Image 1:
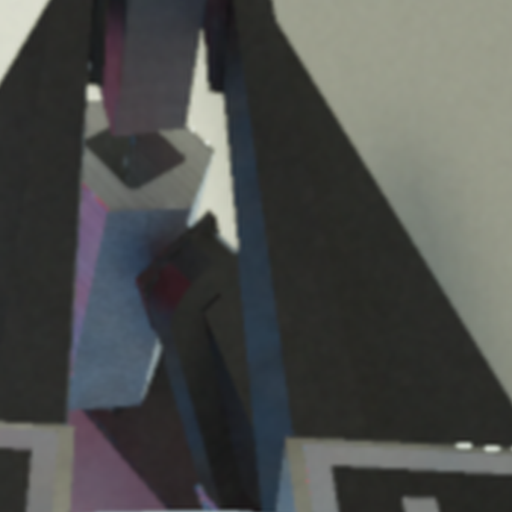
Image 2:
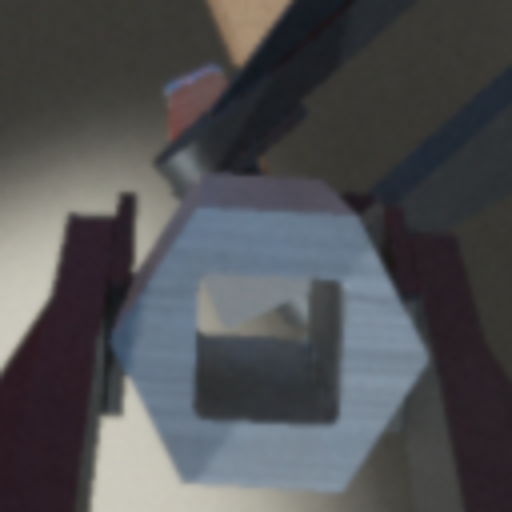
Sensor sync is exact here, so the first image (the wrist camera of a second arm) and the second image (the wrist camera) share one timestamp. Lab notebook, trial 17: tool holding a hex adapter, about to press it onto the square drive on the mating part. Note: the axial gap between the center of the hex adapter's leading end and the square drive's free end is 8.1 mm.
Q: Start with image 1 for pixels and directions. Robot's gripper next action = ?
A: Swing the hex adapter's tail end 4° to the right, pivoting on its leading end. Twist it 28° anticlockwise, as seen from its tail end. Then guide it straight on.
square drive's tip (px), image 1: (141, 104)
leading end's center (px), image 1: (134, 150)
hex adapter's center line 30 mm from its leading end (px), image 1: (99, 306)
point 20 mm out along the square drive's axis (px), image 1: (126, 215)
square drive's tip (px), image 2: (249, 264)
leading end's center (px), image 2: (254, 280)
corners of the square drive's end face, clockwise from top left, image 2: (182, 240), (274, 197), (316, 287), (225, 330)
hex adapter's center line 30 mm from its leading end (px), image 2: (265, 330)
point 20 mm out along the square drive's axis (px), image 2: (262, 307)
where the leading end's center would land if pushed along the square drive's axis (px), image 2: (249, 263)
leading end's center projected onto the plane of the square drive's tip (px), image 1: (140, 104)

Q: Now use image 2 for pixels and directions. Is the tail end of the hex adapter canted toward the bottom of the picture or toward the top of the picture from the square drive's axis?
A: up

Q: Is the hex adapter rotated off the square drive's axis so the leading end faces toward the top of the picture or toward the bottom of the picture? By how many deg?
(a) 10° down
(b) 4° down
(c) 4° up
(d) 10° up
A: b
